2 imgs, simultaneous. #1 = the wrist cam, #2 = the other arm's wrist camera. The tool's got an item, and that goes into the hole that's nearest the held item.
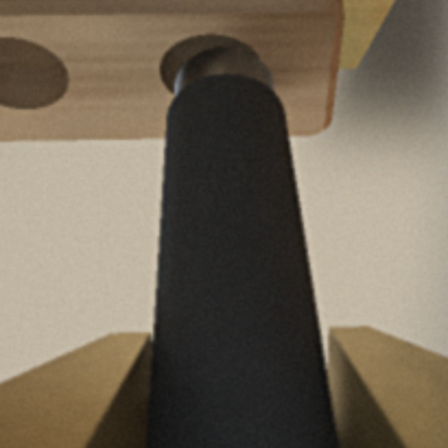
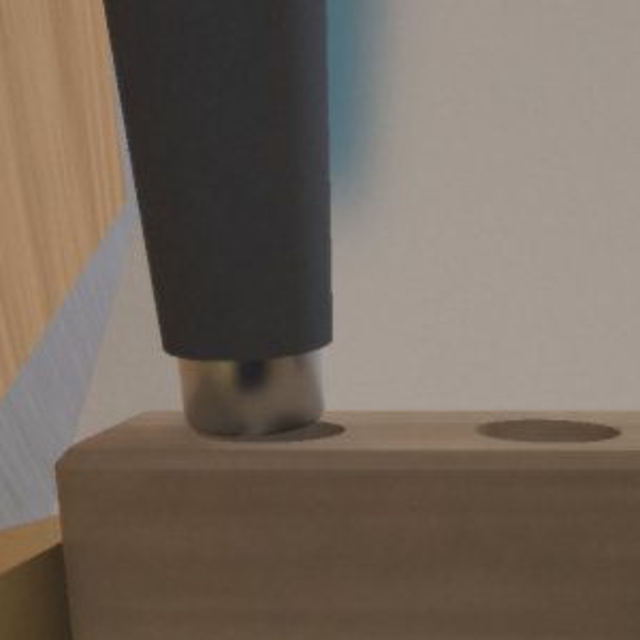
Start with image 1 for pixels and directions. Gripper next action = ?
Swing the item's rear end 9° away from the viewer, pivoting on its tip. Move the item 2 mm to the left and 1 mm toward the viewer. Then slide it straight in.
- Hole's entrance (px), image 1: (211, 72)
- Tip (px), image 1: (224, 85)
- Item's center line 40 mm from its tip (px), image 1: (238, 358)
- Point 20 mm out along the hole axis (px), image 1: (212, 208)
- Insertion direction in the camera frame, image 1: [-0.04, -0.89, 0.46]
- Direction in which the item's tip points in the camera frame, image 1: [-0.07, -0.81, 0.58]
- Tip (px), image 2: (256, 416)
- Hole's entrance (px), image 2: (272, 430)
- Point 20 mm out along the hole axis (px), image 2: (262, 184)
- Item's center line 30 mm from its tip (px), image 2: (219, 25)
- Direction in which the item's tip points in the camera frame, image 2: [0.02, 0.92, 0.39]
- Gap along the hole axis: 1 mm
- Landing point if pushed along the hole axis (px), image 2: (256, 428)
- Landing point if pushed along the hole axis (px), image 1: (224, 78)
